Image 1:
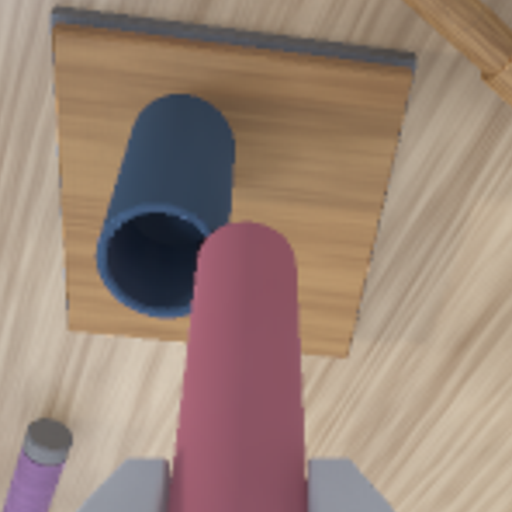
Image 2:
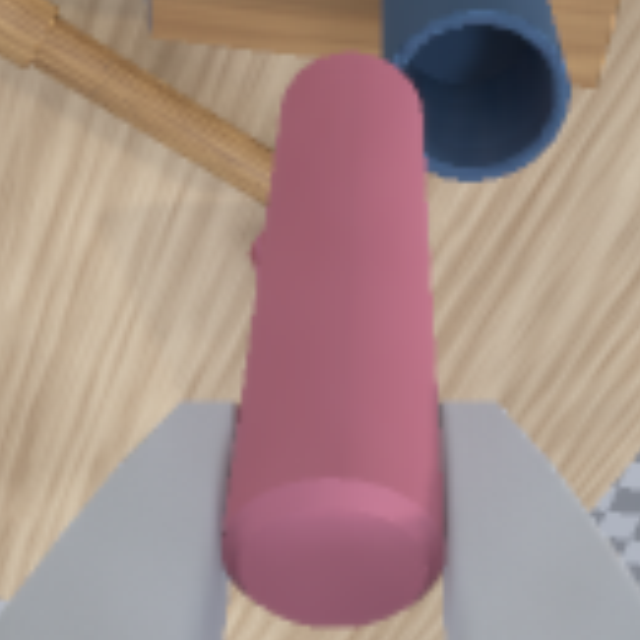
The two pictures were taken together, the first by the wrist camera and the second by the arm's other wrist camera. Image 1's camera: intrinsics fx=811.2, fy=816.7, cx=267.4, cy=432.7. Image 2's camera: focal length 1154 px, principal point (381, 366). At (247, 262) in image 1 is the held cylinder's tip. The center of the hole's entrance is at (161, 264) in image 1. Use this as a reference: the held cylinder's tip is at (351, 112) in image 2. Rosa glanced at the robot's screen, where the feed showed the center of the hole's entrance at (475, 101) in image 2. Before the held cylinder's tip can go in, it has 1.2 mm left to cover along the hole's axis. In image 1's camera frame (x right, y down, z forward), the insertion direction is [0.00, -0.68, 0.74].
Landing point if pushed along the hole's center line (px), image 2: (351, 109)
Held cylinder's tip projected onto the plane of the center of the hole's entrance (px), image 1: (247, 259)
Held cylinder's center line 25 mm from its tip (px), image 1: (244, 323)
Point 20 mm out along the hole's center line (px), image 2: (483, 164)
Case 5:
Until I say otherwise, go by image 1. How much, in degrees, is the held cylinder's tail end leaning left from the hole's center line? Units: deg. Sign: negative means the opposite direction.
0
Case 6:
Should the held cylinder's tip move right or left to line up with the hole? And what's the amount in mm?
20.2 mm left
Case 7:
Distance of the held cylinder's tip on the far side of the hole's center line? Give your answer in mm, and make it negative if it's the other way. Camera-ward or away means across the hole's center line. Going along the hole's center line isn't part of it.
-4.4
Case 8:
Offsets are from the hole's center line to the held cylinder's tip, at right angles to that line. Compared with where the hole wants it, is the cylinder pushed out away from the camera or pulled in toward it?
Pulled in
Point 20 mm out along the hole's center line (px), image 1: (152, 312)
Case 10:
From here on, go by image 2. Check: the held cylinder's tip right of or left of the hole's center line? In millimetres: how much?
20.6 mm left
